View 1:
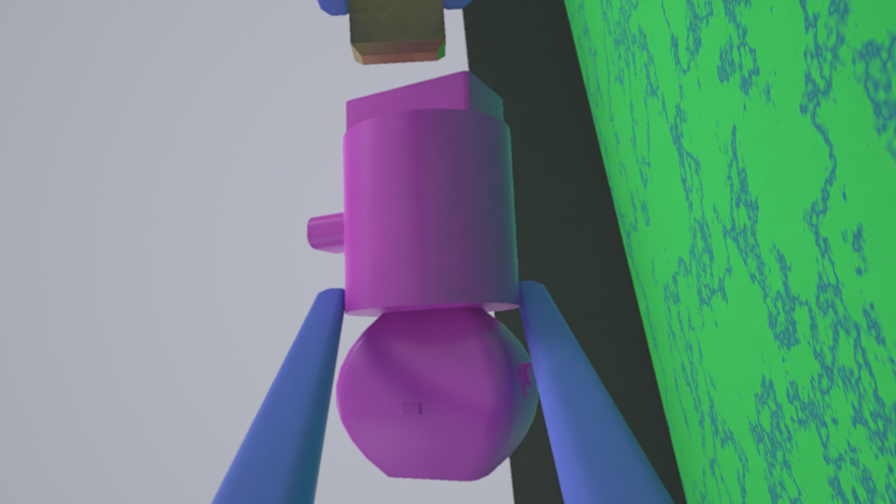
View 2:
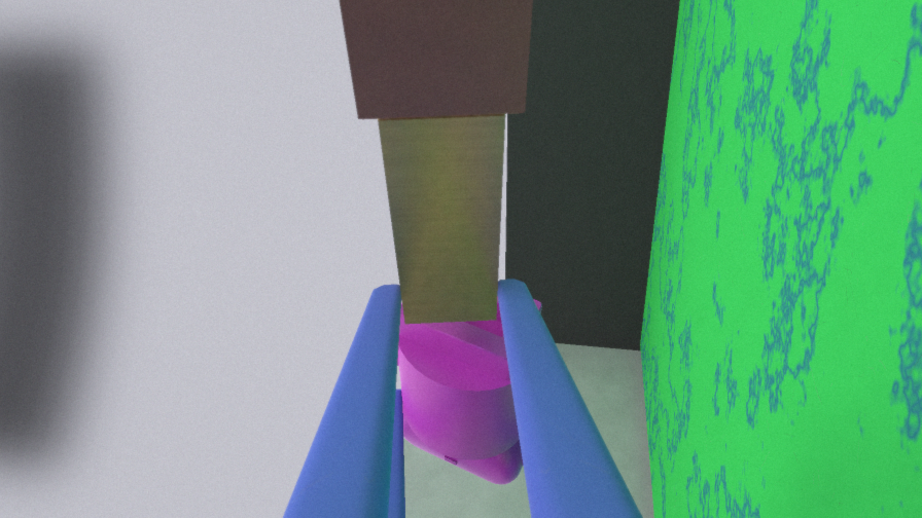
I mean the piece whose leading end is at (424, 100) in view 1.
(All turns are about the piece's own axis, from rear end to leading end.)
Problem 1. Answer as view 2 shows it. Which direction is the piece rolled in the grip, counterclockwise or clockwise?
Clockwise

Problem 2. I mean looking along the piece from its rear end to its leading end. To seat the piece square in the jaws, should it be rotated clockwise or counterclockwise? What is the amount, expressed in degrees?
Clockwise, 29°

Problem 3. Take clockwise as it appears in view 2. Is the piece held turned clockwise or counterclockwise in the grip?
Clockwise
